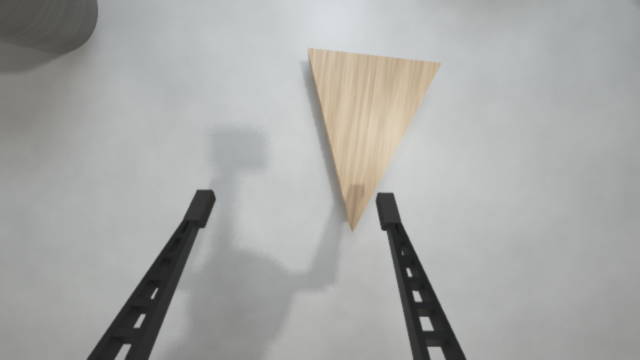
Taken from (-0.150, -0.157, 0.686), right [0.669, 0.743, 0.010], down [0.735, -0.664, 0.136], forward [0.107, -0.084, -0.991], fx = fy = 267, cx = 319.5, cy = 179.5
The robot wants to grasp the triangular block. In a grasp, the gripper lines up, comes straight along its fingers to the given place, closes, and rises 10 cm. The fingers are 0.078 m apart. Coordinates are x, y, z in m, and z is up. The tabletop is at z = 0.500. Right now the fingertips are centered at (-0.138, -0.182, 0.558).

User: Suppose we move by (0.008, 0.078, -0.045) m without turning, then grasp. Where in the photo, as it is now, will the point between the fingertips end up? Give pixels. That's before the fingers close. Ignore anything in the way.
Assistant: (401, 110)

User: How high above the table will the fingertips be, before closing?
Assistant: 0.014 m

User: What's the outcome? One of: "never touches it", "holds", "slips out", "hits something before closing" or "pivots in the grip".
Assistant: hits something before closing

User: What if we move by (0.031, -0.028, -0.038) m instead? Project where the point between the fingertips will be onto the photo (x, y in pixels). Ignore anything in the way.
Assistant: (301, 248)

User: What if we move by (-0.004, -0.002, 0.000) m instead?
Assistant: (287, 192)

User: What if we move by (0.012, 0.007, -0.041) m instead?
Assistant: (321, 190)

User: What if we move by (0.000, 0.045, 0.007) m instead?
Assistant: (369, 131)

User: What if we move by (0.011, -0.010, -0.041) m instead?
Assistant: (300, 205)

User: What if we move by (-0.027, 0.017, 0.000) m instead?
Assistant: (284, 129)

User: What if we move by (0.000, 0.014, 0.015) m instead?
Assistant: (317, 180)
